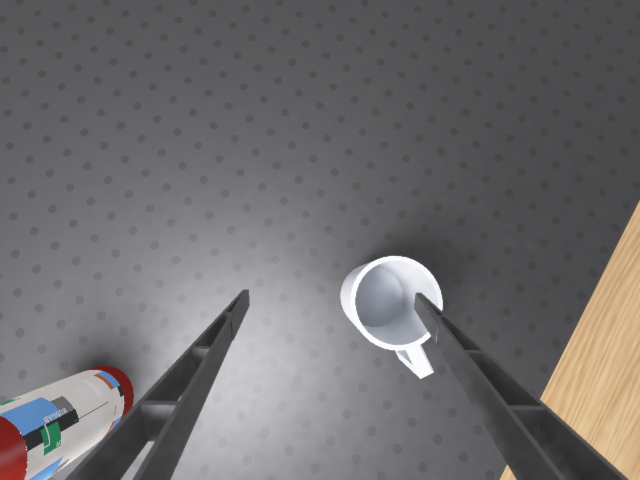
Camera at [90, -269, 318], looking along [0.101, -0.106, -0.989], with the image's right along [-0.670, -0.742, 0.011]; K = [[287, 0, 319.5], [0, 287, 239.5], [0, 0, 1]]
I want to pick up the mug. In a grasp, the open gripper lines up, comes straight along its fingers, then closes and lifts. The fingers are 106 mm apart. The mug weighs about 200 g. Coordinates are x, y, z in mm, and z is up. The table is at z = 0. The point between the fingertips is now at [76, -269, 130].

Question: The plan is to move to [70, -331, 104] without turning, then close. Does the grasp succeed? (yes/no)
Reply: no

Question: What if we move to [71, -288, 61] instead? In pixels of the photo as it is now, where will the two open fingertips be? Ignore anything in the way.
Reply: [287, 282] and [406, 284]

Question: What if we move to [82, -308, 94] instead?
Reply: [293, 254] and [428, 257]

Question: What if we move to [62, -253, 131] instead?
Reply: [244, 331] and [412, 334]
